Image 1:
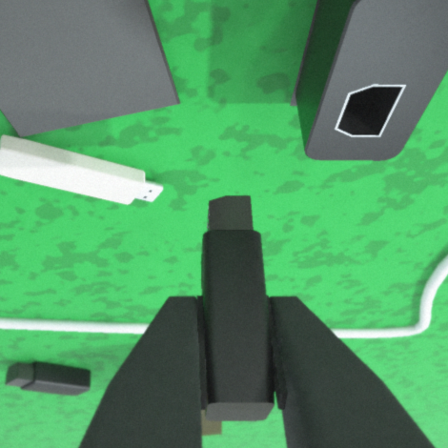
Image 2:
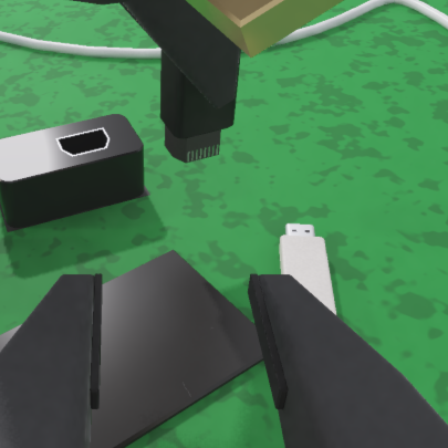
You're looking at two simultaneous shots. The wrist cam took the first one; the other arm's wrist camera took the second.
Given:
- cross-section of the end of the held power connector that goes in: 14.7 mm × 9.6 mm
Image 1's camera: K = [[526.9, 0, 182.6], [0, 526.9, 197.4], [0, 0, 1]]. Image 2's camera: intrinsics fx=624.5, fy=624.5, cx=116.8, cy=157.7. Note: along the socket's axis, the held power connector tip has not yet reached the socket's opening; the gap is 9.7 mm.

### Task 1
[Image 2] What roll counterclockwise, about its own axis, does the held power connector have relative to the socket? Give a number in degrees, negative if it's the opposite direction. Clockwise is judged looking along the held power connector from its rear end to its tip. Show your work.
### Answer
Across its tip, its midline runs from [171, 156] to [218, 144]
Matched to the socket, that would run from [171, 155] to [218, 144]
So it's rolled about 1° counterclockwise
Final answer: +1

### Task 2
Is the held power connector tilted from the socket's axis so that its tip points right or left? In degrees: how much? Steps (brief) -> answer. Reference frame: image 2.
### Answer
Tip at [194, 150]
10 mm back along its center line: [196, 121]
If it were straight, that would be at [196, 121]
The difference has a component of 0.3 px right
At about 3.64 px/mm, that's 0.3 / 3.64 = 0.1 mm
Its rear end leans asin(0.1 / 10) = 1° that way, so its tip points left
Final answer: 1 deg left

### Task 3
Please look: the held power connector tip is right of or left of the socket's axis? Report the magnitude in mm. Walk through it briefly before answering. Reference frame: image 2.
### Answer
Tip at [194, 150], socket at [84, 142]
Gap along the axis ≈ 9.7 mm
Pushed straight in, it lands at [193, 176]
Its miss has a component of 108.0 px right
Scale that way ≈ 3.26 px/mm
Offset = 108.0 / 3.26 = 33.1 mm
Final answer: 33.1 mm right

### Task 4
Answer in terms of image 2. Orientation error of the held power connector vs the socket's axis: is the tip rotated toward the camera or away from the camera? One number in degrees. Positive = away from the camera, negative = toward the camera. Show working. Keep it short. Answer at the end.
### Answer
If it were straight, the held power connector would be seen about 53° from end-on
It's seen about 53° from end-on
Its rear end leans 53 - 53 = 0°
Final answer: 0

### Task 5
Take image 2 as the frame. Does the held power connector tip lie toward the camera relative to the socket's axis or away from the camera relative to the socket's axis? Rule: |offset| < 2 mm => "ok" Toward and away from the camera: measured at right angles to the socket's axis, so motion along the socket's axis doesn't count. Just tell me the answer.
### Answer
toward
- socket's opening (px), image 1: [366, 112]
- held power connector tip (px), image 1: [227, 211]
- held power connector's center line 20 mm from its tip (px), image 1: [231, 287]
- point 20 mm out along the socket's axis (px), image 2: [79, 88]
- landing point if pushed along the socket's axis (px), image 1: [225, 179]

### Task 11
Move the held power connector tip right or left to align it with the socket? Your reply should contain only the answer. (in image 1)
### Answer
right

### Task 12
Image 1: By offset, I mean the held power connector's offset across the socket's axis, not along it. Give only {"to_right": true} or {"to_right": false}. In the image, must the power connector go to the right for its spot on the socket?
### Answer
{"to_right": true}
